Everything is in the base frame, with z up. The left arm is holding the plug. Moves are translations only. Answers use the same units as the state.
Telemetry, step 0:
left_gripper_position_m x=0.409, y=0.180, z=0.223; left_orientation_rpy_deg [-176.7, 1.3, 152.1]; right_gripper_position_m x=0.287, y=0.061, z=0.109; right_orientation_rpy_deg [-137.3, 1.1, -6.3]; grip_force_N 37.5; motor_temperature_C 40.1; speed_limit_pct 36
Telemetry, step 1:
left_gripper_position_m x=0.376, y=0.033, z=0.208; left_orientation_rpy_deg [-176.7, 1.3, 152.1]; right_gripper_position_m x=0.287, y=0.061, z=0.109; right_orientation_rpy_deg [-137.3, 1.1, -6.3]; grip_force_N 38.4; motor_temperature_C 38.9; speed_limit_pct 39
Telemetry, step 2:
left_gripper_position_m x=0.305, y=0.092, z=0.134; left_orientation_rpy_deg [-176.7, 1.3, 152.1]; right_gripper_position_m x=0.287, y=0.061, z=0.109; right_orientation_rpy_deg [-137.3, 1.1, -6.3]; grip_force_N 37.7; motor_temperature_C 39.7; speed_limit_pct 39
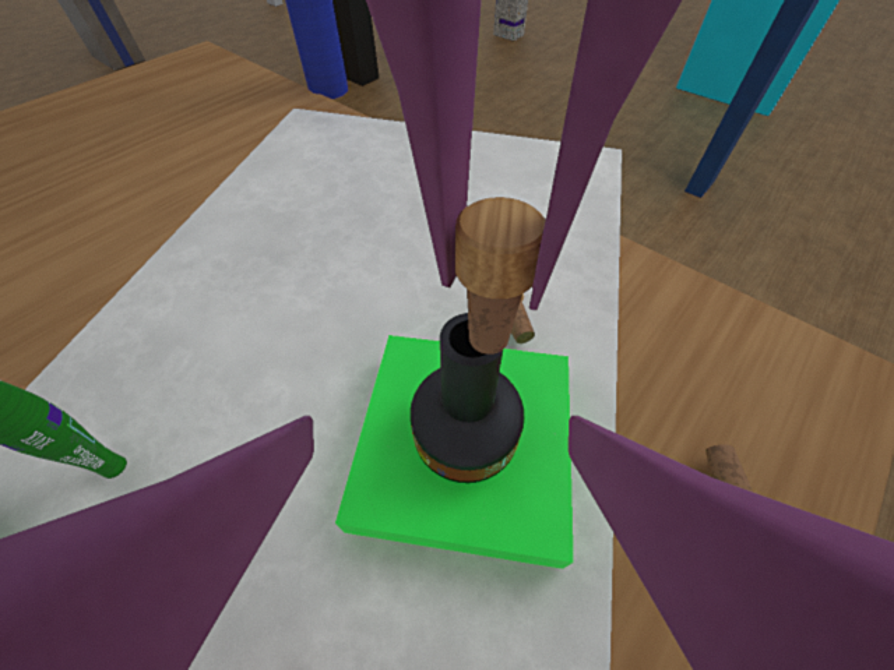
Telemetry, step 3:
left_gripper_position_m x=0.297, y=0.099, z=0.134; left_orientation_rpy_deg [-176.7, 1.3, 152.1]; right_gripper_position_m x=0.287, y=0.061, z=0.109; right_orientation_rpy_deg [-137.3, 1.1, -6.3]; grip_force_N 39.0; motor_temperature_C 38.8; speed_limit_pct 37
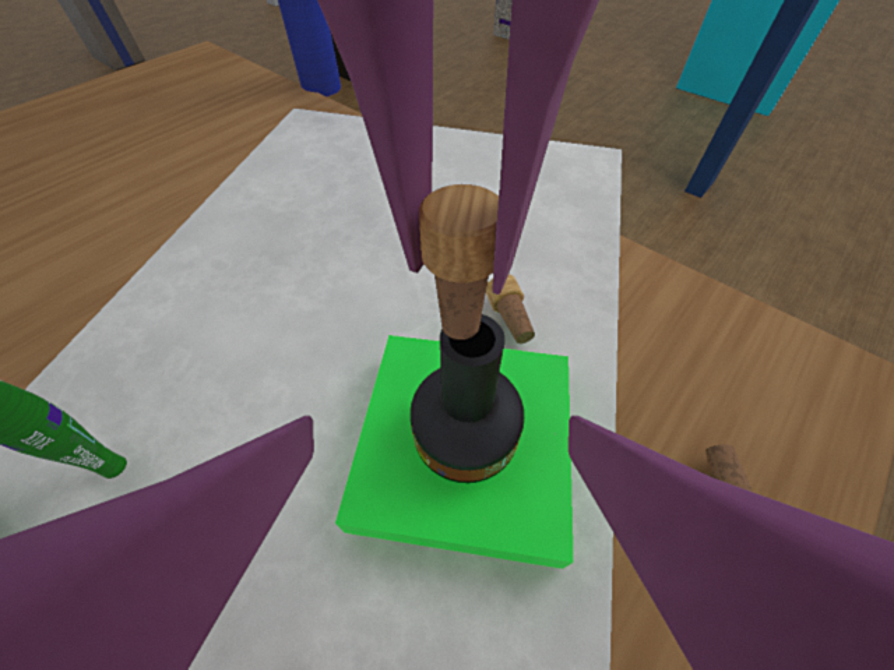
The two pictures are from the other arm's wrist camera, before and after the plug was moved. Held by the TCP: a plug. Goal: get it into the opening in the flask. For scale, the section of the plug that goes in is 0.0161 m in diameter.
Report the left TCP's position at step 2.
x=0.305, y=0.092, z=0.134

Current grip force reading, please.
39.0 N

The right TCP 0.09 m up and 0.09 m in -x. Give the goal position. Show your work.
Now at x=0.287, y=0.061, z=0.109
Move by x=-0.090, y=0.000, z=0.090
x: 0.287 - 0.090 = 0.197
y: 0.061 + 0.000 = 0.061
z: 0.109 + 0.090 = 0.199
=> x=0.197, y=0.061, z=0.199
